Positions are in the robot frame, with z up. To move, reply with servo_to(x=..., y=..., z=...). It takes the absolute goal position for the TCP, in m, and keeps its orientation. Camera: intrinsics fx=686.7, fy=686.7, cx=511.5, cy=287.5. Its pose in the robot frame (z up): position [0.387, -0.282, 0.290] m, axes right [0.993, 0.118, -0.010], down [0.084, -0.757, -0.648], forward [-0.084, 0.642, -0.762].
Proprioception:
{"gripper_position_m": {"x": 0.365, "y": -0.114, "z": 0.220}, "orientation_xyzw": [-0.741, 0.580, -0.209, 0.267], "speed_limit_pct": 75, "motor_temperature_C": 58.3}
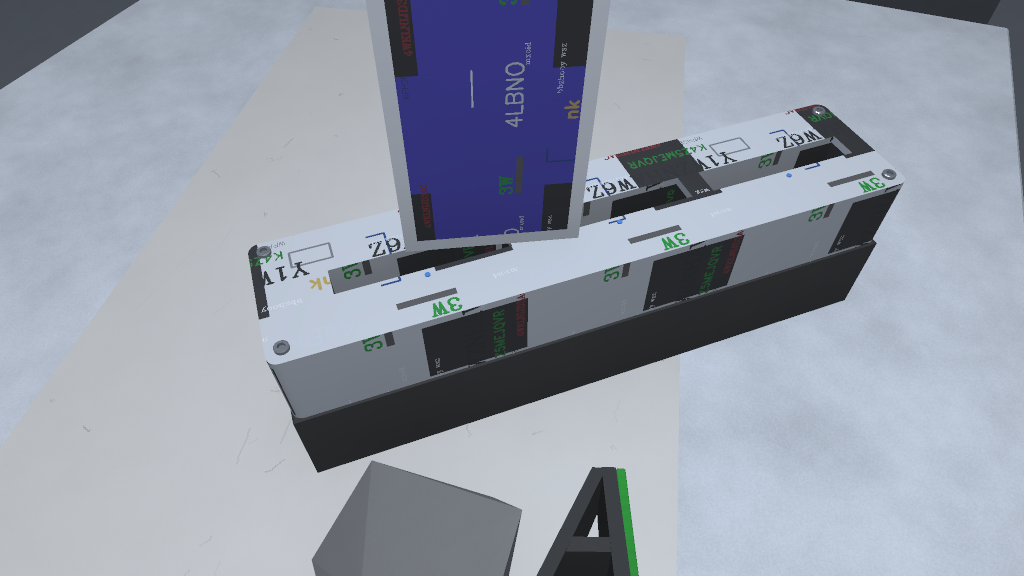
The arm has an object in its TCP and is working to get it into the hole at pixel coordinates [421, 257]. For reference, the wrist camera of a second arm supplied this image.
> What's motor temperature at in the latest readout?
58.3 C
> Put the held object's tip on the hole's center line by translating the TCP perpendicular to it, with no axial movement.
servo_to(x=0.342, y=-0.126, z=0.220)
